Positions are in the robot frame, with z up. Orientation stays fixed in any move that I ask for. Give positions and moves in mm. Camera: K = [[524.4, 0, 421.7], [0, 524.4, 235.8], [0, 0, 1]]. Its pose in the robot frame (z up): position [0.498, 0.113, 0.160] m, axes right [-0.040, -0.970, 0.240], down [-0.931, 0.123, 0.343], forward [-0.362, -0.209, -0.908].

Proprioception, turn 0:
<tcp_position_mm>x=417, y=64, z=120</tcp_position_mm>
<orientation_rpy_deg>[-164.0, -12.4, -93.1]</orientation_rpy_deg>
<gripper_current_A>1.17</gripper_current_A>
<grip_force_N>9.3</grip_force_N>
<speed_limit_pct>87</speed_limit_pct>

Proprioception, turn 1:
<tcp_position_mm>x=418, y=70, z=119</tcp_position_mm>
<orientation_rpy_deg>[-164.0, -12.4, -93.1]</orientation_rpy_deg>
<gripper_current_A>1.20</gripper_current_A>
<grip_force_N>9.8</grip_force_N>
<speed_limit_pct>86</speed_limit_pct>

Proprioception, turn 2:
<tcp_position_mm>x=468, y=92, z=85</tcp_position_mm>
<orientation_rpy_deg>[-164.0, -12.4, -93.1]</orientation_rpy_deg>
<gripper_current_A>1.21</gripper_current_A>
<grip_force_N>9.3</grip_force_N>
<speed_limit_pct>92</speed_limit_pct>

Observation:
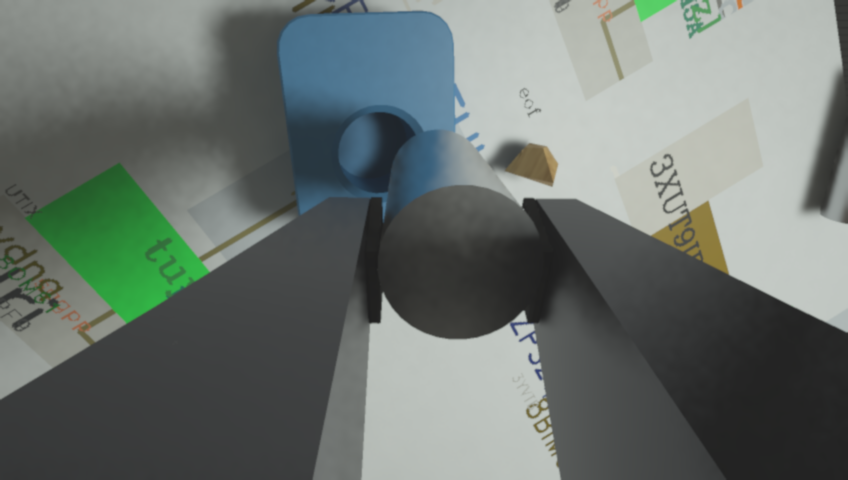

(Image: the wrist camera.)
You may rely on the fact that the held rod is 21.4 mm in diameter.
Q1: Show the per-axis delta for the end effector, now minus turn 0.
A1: x=51, y=28, z=-35

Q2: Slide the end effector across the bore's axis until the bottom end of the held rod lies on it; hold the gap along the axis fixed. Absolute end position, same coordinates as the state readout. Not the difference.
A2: x=470, y=101, z=85

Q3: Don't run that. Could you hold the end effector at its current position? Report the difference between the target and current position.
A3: x=0, y=0, z=0
